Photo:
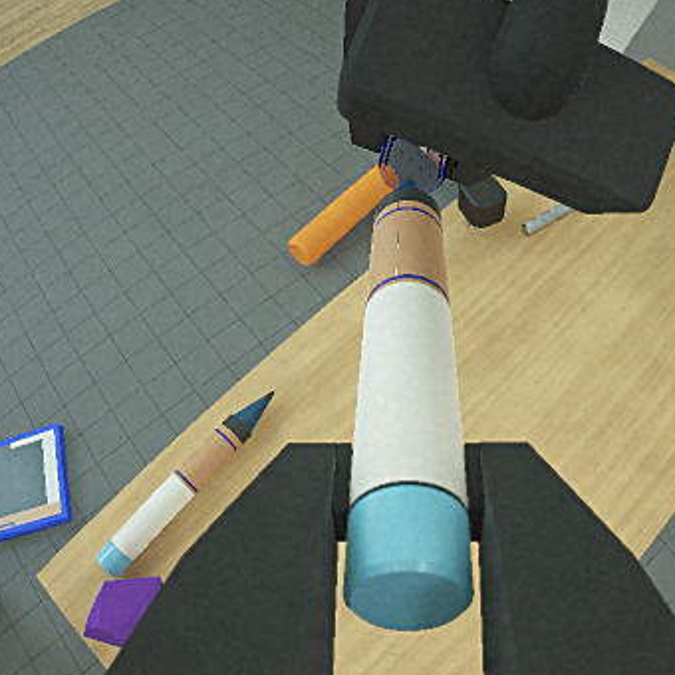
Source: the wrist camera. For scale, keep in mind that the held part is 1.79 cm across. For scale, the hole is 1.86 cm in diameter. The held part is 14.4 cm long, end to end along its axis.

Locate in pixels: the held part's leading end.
(407, 179)
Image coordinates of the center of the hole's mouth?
(412, 168)
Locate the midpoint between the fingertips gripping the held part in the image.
(408, 459)
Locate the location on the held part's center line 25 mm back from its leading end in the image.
(407, 213)
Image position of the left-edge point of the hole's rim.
(384, 162)
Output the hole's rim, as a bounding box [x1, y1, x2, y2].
[384, 144, 441, 191]
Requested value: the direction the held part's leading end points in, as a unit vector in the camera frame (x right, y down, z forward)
[0.00, -0.70, 0.71]
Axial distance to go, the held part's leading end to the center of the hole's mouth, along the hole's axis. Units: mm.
13.8 mm
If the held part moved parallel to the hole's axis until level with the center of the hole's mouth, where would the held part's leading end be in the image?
(413, 156)
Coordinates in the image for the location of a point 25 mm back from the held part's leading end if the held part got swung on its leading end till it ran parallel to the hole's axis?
(396, 228)
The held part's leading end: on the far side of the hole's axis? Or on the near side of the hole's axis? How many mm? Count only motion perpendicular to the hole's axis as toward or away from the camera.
4.4 mm to the near side
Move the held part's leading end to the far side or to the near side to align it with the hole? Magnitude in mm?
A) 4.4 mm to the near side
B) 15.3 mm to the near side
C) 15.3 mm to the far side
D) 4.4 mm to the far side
D
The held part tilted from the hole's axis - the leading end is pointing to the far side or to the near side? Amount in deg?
12.4° to the far side
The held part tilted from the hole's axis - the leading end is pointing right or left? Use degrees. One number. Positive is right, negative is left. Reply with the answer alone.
-4.8
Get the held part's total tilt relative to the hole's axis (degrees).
13.3
